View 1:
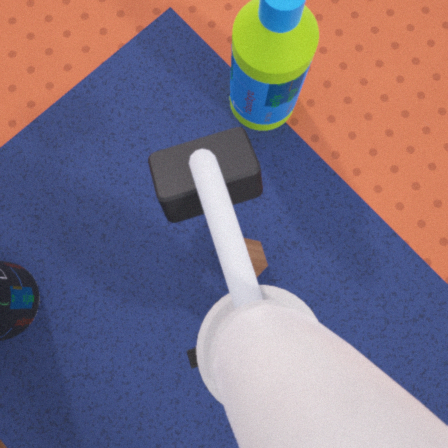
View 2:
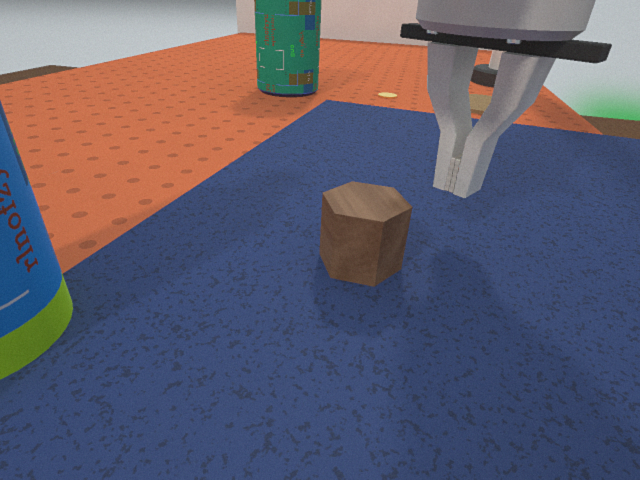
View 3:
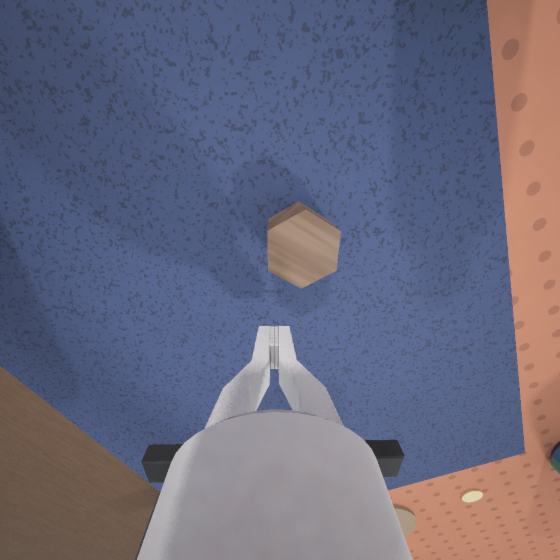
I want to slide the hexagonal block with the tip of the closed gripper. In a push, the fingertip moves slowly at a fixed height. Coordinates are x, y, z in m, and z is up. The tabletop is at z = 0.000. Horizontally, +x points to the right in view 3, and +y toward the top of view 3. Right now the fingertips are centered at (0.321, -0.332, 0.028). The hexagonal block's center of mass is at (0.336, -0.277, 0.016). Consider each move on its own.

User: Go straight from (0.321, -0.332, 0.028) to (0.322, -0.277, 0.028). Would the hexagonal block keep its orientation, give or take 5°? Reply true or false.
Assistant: false

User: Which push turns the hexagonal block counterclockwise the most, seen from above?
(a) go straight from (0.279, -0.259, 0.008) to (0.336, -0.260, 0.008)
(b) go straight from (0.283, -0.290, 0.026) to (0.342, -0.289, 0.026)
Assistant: (b)

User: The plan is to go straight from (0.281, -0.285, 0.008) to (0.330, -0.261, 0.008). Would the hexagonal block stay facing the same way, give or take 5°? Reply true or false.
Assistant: false

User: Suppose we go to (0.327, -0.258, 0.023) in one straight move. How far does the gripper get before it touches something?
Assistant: About 0.030 m

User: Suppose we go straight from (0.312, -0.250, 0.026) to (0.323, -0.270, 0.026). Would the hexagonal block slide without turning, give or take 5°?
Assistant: No
